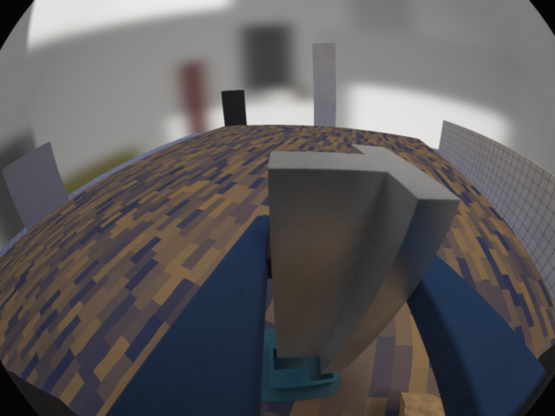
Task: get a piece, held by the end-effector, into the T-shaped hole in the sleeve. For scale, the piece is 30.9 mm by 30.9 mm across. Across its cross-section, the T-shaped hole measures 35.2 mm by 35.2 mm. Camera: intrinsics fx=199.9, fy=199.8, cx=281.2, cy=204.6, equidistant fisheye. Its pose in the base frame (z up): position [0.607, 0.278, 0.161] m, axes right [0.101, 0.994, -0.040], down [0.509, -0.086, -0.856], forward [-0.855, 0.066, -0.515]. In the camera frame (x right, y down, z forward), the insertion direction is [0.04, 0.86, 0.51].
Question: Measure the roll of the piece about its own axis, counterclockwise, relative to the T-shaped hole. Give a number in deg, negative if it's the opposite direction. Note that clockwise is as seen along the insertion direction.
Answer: -3
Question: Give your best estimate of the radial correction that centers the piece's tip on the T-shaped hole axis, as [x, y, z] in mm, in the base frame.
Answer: [-2.7, -1.7, 0.0]
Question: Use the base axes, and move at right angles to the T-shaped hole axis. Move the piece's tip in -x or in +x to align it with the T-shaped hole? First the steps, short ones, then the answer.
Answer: Move right ≈ -2.4 mm, along [0.32, 0.95, 0.00]
Move away from the camera ≈ 2.0 mm, along [-0.95, 0.32, 0.00]
x: -2.4 × 0.32 + 2.0 × -0.95 = -2.7 mm
Answer: -x
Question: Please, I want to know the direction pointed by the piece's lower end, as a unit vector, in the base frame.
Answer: [0.01, -0.04, -1.00]
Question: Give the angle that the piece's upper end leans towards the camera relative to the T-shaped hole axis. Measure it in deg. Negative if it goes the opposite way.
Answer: -2
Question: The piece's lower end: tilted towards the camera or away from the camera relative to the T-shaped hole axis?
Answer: towards
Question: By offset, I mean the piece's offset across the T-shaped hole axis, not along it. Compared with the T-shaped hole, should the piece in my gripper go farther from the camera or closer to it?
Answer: It should go farther from the camera.
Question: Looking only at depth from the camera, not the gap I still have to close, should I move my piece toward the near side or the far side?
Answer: Toward the far side.
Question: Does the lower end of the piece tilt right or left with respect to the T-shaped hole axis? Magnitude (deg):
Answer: left, 2°
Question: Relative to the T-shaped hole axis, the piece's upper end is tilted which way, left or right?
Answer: right
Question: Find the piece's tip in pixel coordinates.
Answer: (307, 347)
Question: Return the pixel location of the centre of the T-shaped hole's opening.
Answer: (301, 357)
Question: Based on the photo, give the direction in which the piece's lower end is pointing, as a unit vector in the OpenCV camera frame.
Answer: [0.00, 0.87, 0.50]
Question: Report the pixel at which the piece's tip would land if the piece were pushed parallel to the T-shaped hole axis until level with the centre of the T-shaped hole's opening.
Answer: (304, 360)
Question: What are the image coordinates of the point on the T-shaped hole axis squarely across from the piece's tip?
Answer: (303, 343)
